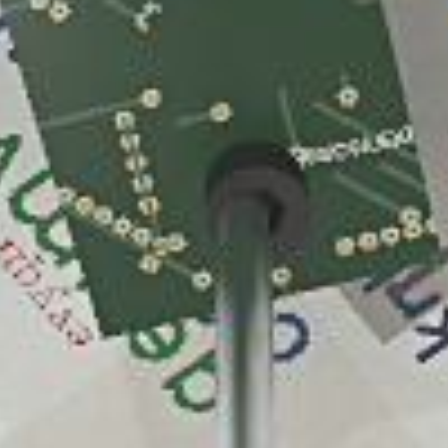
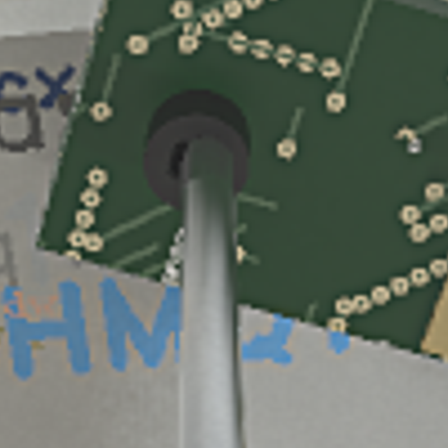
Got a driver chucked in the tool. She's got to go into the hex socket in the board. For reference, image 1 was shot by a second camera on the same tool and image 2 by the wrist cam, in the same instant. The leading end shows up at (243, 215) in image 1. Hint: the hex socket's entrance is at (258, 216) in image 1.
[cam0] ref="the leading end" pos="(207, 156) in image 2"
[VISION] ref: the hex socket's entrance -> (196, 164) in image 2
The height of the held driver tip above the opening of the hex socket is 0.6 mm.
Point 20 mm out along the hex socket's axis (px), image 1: (265, 311)
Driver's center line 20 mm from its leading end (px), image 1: (244, 306)
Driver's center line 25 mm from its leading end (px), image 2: (209, 271)
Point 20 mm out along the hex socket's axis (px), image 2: (189, 255)
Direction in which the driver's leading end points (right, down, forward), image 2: [0.00, -0.36, 0.93]
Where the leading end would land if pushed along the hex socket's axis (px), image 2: (207, 154)
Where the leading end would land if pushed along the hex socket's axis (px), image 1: (243, 212)
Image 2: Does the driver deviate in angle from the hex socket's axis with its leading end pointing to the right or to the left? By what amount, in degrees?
1.8 degrees left
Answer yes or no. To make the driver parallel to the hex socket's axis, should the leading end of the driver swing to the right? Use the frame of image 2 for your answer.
Yes
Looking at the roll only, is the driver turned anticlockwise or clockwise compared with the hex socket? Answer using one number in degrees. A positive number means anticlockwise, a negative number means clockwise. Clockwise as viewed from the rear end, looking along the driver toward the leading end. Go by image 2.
-3.6
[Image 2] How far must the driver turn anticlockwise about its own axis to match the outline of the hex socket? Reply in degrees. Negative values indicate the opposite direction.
3.6
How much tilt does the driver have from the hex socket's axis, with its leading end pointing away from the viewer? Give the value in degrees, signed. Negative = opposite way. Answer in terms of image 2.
0.5
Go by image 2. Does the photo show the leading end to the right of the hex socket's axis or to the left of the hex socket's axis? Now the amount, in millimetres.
1 mm right
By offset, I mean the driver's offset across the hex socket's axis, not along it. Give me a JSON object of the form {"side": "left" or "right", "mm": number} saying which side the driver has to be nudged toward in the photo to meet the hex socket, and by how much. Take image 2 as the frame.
{"side": "left", "mm": 1}
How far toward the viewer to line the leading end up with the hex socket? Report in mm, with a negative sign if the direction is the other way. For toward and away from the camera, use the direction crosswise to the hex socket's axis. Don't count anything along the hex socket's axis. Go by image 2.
-1
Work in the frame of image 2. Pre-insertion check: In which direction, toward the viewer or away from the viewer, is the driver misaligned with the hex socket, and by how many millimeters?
Toward the viewer, 1 mm
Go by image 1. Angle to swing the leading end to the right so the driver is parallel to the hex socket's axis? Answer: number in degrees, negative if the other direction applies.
-1.2
